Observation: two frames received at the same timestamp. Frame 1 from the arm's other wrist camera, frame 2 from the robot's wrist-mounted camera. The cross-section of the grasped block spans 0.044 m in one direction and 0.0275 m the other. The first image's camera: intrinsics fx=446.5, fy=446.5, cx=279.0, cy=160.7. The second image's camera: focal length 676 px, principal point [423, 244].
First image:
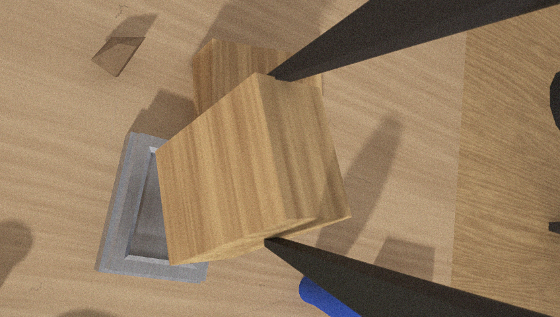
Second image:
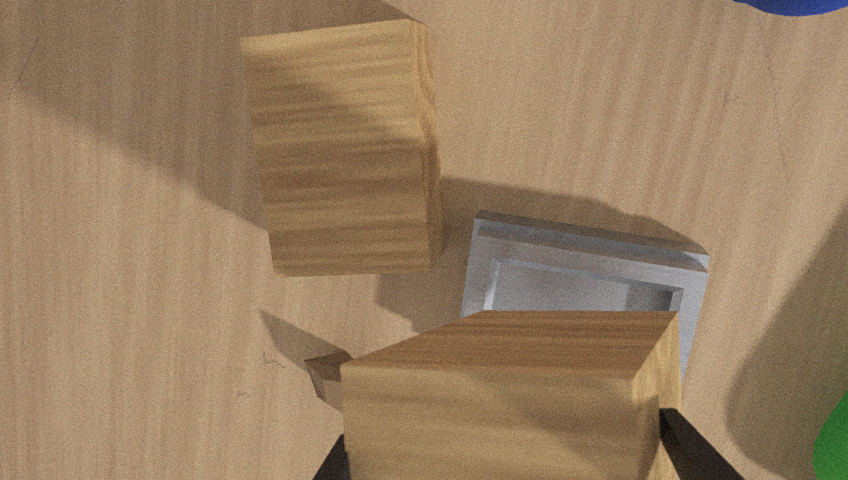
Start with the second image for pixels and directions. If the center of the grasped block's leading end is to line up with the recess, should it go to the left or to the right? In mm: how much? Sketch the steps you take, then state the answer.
Leading end at [577, 371], recess at [574, 330]
Gap along the axis ≈ 26.0 mm
Pushed straight in, it lands at [574, 329]
Its miss has a component of 0.0 px to the right
Scale that way ≈ 3.89 px/mm
Offset = 0.0 / 3.89 = 0.0 mm
=> 0.0 mm
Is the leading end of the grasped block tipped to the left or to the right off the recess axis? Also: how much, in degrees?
right, 13°
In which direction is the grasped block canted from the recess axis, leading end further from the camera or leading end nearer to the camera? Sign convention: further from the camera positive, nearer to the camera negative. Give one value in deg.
12
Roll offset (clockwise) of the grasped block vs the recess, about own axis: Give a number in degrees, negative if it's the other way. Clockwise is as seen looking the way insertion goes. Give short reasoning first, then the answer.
Across its leading end, its midline runs from [574, 310] to [580, 431]
Matched to the recess, that would run from [589, 312] to [565, 428]
So it's rolled about 14° anticlockwise
=> -14
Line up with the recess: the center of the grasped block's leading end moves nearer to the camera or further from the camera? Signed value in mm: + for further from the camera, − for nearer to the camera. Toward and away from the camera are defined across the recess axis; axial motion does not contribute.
0.0
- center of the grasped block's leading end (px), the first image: [193, 205]
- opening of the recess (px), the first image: [173, 208]
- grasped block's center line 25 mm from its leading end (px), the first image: [230, 186]
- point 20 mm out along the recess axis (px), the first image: [188, 206]
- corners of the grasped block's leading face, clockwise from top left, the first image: [154, 151], [214, 155], [231, 258], [169, 265]
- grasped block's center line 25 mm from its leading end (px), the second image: [548, 398]
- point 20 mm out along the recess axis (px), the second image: [576, 360]
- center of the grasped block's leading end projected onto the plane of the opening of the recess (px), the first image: [173, 208]
